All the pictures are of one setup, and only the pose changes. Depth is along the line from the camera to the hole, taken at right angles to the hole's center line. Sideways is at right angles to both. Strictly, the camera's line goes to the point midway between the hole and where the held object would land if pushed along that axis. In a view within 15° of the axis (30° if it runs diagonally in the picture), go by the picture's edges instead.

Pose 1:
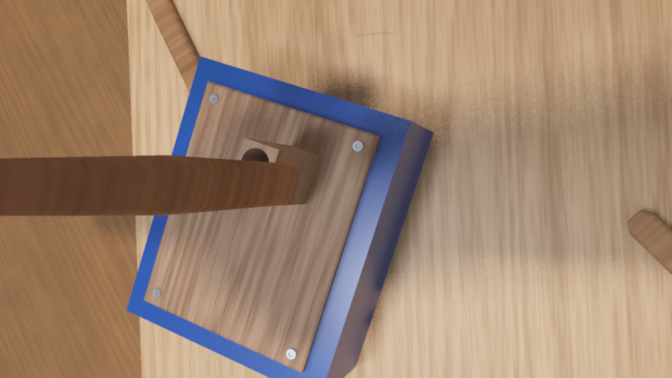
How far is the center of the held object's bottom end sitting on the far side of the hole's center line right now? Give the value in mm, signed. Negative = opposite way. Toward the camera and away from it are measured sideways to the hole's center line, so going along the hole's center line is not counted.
-15.8
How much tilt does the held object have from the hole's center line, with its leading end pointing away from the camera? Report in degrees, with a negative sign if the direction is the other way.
0
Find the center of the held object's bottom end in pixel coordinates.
(290, 184)

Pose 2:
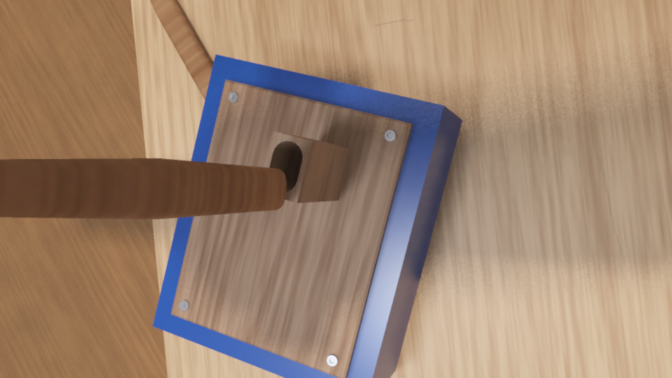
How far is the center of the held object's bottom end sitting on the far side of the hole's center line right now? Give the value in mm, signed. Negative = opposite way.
1.1
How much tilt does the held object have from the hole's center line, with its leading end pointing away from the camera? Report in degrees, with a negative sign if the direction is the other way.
1
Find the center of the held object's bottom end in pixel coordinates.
(280, 189)

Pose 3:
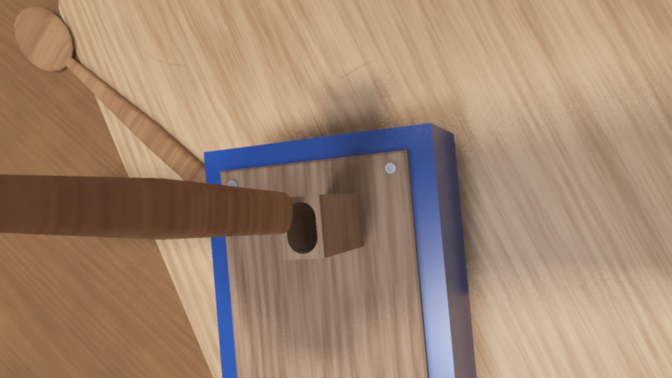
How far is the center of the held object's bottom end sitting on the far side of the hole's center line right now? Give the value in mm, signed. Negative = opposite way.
2.8
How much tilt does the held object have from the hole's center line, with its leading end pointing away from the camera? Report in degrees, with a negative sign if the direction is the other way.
2
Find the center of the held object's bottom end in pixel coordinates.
(286, 213)

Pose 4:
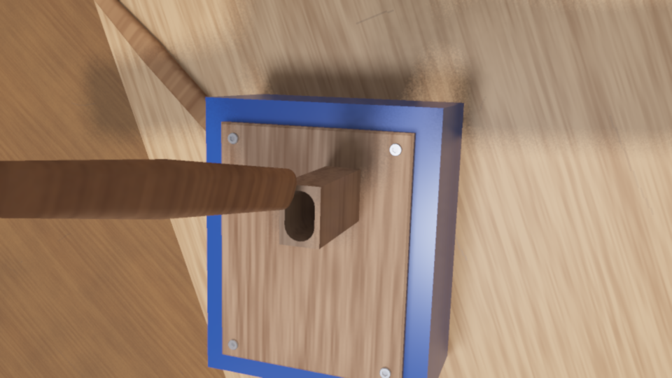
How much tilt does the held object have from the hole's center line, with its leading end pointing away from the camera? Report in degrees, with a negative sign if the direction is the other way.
5
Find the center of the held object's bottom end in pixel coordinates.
(289, 189)

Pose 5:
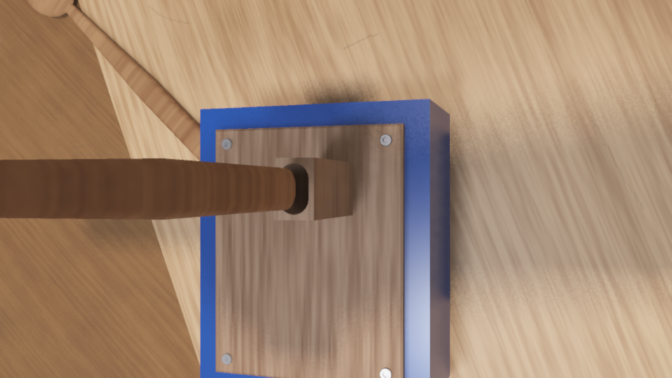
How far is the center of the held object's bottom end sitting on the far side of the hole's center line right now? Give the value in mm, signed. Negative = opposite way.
0.0
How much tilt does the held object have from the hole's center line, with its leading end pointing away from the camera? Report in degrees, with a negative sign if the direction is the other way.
0
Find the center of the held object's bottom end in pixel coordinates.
(289, 188)

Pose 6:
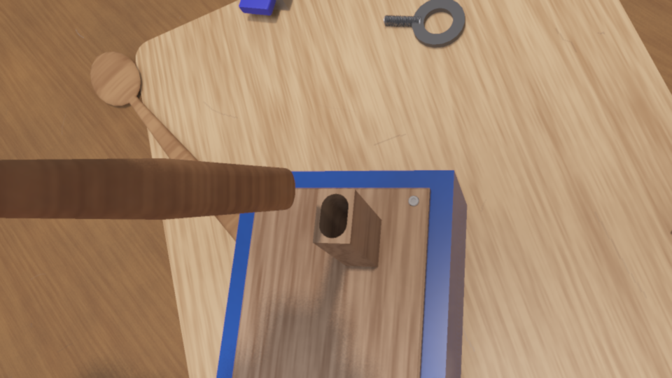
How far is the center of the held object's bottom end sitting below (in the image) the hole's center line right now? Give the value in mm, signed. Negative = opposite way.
-0.4
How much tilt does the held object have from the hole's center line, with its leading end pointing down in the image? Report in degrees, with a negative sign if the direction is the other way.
-18
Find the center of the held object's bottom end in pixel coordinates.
(289, 188)

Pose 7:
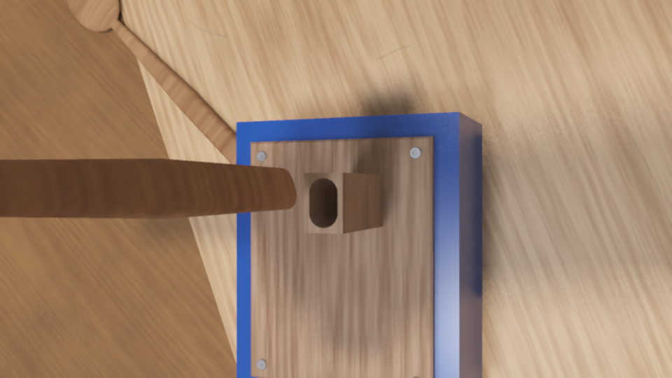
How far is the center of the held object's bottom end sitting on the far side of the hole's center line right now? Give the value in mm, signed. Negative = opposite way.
5.3
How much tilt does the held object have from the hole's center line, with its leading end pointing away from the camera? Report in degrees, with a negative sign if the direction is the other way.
4
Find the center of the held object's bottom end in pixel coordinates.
(289, 188)

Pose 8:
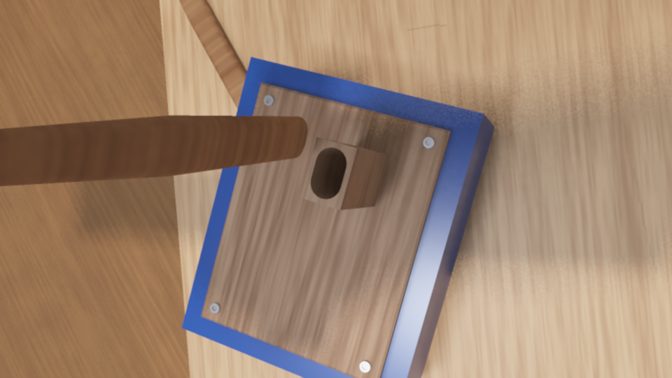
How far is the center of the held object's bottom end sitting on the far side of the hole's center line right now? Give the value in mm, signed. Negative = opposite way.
8.3
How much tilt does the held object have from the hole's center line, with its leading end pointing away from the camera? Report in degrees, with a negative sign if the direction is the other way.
-1
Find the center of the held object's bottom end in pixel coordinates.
(300, 137)
